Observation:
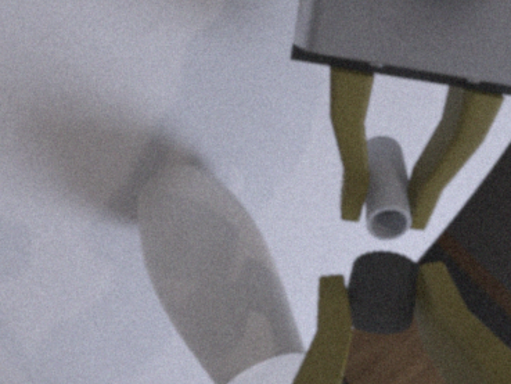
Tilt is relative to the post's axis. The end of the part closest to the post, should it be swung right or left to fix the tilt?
It should be swung left.
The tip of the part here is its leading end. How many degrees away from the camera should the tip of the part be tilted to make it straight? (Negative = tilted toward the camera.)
11°
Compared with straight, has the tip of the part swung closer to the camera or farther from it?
closer
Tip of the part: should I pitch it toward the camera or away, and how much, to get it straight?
Away, 11°
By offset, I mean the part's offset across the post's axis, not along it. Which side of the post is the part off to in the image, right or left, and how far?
Left, 2.4 mm
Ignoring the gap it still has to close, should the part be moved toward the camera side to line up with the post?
No
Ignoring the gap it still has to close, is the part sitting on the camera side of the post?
Yes
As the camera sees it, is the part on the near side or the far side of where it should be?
the near side
